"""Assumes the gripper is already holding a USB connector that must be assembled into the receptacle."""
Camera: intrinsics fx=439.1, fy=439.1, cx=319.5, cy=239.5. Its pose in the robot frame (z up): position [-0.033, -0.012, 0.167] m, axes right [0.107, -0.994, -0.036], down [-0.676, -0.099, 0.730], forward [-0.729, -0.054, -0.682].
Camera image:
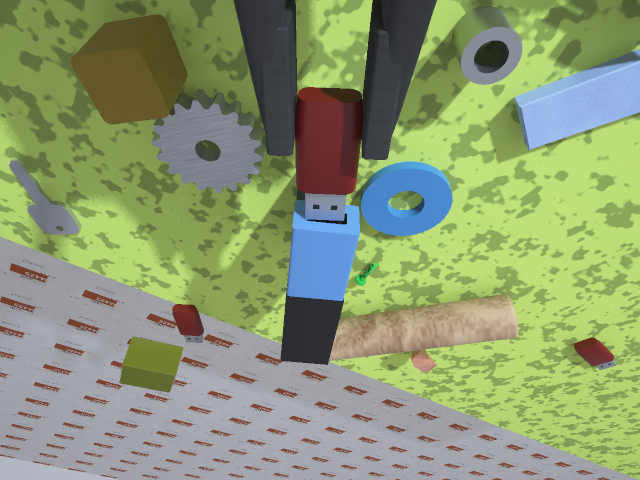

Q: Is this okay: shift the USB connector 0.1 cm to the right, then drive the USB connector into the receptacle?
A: No. Swing the USB connector's back end 5° to the right and 2° further from the camera, pivoting on its tip. Then make that move, and slide it straight in.

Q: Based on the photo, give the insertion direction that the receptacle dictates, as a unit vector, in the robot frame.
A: [-1.00, 0.00, 0.00]

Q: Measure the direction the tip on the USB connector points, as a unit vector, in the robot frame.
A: [-1.00, -0.08, -0.03]

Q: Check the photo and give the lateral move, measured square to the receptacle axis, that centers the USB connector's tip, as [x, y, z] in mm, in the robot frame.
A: [0.0, -0.7, -0.1]

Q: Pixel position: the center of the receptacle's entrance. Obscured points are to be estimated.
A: (326, 217)

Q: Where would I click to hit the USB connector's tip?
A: (324, 215)

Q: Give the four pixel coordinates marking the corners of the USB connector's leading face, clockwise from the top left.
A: (305, 209), (344, 211), (344, 221), (305, 219)

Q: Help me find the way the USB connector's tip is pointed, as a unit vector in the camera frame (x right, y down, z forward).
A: [-0.02, 0.66, 0.75]

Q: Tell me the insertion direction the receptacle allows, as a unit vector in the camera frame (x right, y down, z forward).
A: [-0.11, 0.68, 0.73]

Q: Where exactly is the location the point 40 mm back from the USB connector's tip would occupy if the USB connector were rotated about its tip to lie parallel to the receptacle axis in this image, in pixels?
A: (343, 97)

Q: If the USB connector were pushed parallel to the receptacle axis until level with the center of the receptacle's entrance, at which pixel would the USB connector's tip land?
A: (324, 216)
